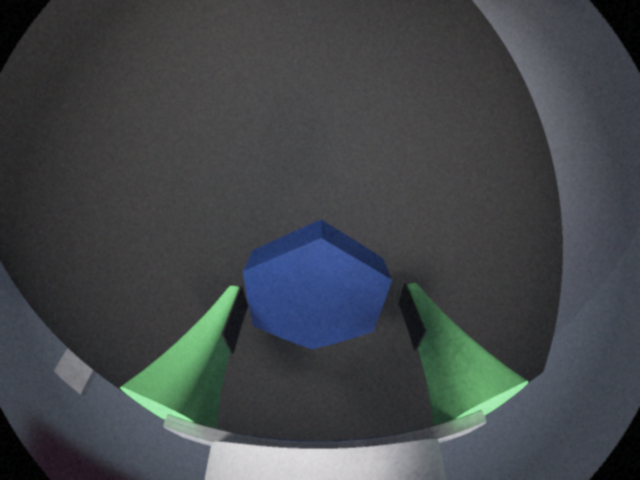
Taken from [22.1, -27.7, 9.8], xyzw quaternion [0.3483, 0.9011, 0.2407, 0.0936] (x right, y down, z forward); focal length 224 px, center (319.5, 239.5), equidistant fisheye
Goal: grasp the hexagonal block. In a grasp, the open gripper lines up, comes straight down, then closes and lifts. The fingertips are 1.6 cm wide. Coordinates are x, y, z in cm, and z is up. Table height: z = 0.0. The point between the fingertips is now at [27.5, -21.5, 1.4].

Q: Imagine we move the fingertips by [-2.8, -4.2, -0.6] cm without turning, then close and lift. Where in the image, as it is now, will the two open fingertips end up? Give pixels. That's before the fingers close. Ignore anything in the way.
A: [215, 203] and [401, 199]

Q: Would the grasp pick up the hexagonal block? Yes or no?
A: No

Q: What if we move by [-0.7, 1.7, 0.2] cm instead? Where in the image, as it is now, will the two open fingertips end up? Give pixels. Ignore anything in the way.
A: [277, 310] and [425, 304]
